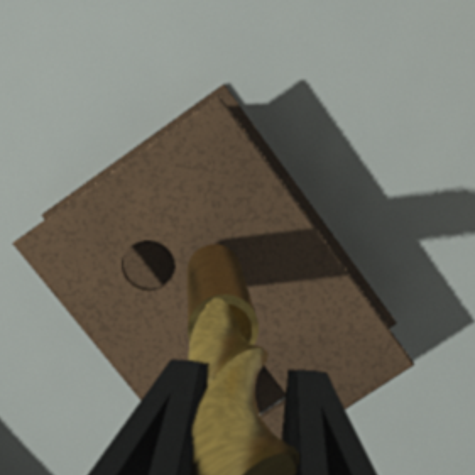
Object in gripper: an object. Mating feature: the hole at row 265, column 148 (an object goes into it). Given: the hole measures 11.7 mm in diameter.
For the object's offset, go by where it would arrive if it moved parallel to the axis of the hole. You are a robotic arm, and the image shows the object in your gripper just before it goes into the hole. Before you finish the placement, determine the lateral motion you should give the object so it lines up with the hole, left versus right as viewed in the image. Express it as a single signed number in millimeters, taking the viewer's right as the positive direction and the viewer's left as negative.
-13.6 mm
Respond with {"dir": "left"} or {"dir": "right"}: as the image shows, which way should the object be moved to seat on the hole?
{"dir": "left"}
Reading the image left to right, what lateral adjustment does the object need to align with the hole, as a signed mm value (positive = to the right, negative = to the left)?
-13.6 mm
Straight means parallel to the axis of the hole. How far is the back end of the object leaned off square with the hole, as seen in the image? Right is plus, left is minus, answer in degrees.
4°
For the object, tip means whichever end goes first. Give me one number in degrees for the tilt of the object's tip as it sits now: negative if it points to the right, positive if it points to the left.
+4°
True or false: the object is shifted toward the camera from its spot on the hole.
True
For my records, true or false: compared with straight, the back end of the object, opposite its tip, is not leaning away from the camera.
True
